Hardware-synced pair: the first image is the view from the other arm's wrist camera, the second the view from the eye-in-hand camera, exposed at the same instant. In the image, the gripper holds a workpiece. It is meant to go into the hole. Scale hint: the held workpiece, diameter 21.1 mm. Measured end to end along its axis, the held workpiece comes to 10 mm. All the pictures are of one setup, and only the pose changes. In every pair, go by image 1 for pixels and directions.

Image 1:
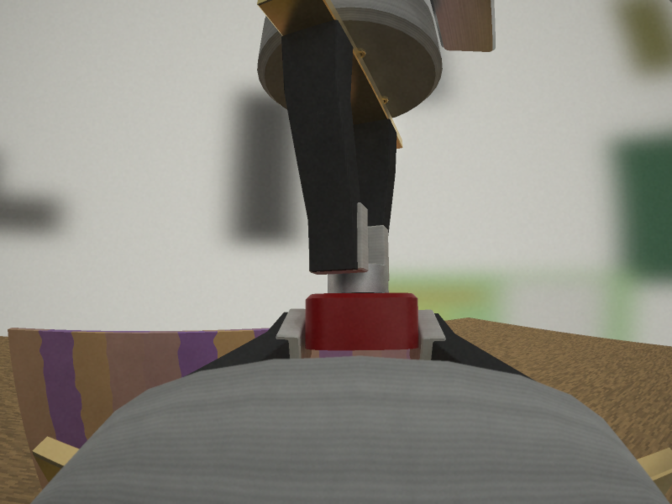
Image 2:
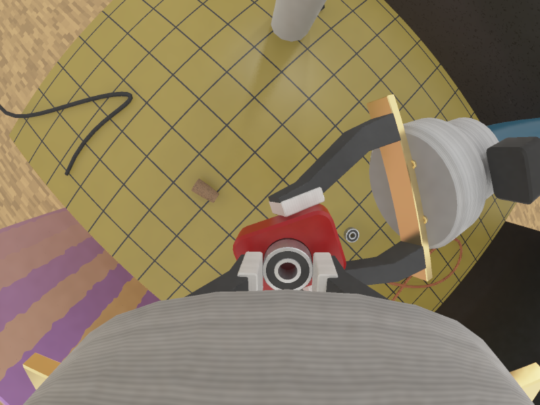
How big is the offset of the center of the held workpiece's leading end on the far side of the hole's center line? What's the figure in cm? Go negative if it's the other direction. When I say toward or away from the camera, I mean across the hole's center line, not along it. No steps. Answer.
0.00

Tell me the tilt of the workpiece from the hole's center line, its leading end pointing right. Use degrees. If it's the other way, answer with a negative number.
0

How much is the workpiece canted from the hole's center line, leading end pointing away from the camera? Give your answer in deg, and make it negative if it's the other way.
0

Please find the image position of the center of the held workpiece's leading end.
(358, 294)

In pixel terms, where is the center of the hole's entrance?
(358, 298)

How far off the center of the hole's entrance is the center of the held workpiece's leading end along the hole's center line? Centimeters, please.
0.13 cm

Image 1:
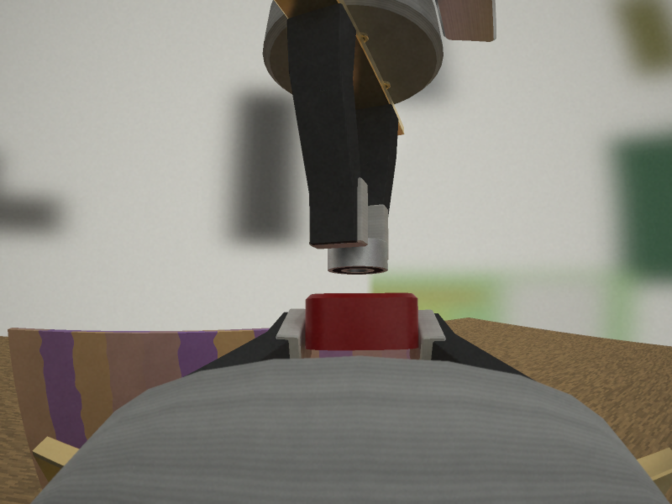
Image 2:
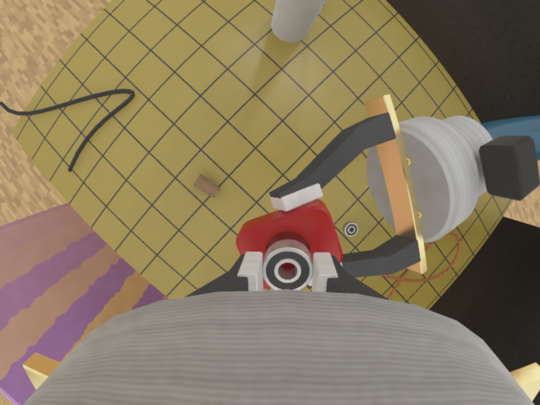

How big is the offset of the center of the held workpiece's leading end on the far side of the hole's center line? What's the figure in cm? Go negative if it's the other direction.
0.00

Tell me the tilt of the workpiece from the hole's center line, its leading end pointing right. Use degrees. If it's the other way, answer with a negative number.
0

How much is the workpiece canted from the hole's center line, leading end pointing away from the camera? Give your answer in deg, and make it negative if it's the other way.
0

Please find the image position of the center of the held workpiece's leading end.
(357, 270)

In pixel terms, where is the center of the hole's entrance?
(358, 298)

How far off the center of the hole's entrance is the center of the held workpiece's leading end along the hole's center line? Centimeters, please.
0.98 cm

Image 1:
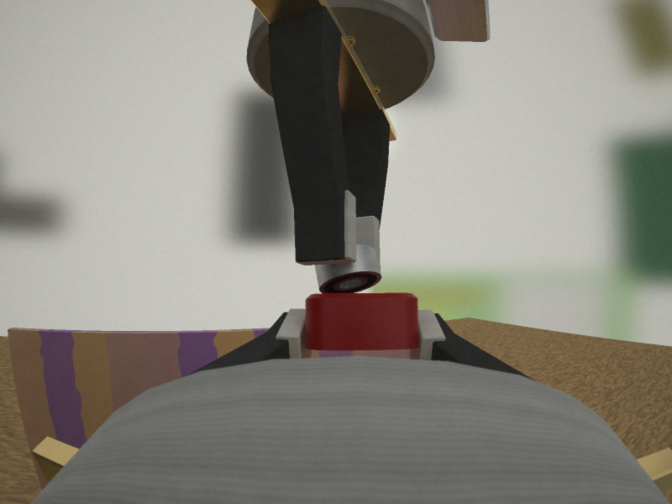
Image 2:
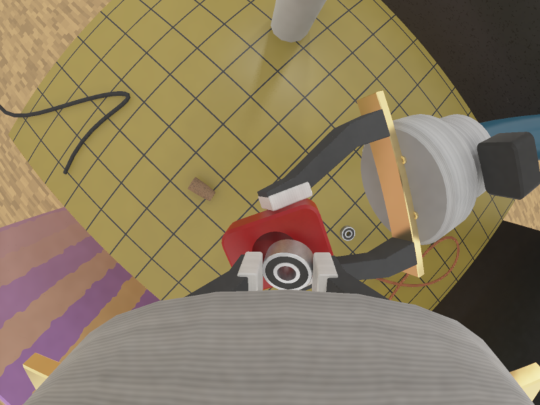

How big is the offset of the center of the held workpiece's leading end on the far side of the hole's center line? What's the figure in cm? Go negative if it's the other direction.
-0.60

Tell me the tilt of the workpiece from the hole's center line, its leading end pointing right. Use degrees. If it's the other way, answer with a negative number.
12

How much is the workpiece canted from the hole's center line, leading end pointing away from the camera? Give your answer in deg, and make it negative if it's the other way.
-13

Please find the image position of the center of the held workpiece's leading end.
(350, 284)

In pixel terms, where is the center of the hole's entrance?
(358, 298)

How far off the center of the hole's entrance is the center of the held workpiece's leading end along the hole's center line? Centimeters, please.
0.44 cm

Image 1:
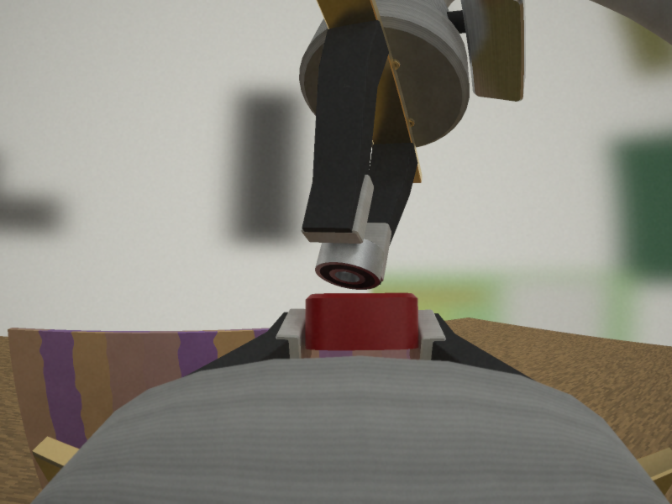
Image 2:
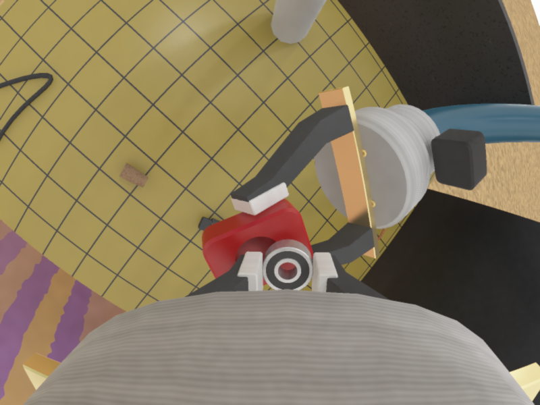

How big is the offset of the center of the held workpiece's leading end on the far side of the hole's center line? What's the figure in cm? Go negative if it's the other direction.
-1.10

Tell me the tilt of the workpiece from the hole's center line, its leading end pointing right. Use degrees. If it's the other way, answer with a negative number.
-12

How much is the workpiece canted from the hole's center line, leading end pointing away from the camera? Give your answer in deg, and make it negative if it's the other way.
-15

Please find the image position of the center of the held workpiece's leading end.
(347, 277)

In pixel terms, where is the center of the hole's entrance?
(358, 298)

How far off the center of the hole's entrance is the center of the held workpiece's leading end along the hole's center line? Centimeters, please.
0.62 cm

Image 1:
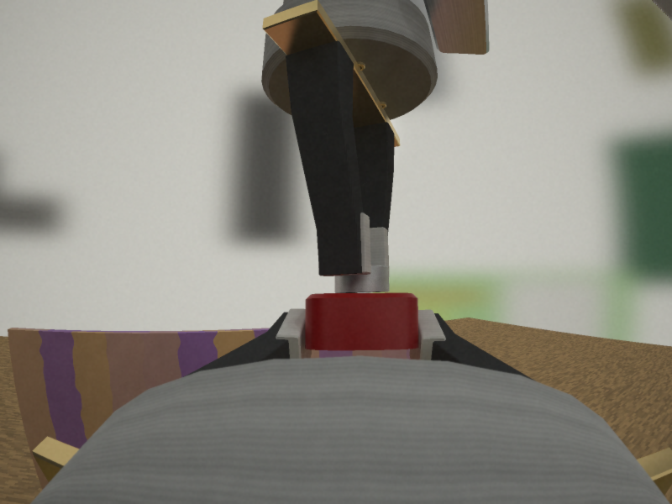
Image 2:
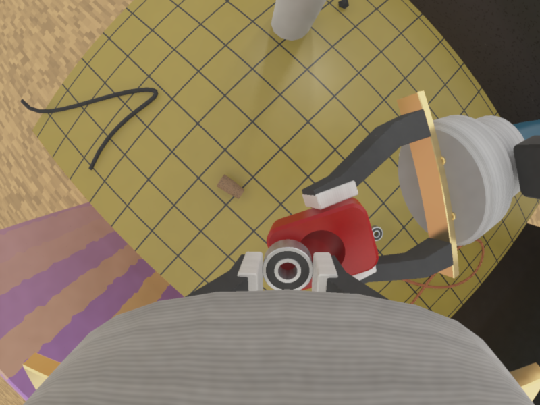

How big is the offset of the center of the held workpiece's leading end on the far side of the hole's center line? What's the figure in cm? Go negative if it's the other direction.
1.50

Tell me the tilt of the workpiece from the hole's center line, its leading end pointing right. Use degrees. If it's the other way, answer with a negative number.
1

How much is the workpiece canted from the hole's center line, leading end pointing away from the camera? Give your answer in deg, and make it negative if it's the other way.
4

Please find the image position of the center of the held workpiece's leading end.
(362, 292)

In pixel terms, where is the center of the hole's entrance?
(358, 298)

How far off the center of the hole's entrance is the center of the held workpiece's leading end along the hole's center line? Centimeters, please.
0.35 cm

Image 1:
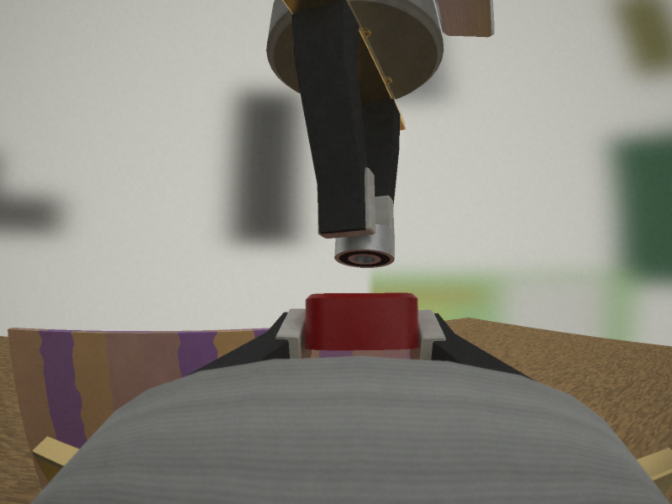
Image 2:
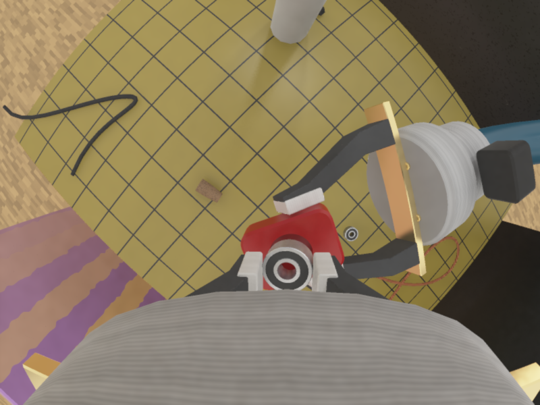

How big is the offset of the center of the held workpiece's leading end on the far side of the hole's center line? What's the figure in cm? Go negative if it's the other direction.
-0.02

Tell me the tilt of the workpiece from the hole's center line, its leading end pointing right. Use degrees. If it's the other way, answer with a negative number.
-3

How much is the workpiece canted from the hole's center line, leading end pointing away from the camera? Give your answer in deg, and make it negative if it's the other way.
-8

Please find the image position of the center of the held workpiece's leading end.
(364, 259)

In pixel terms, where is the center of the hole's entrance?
(358, 298)

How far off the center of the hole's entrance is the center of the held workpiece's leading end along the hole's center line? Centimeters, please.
1.37 cm
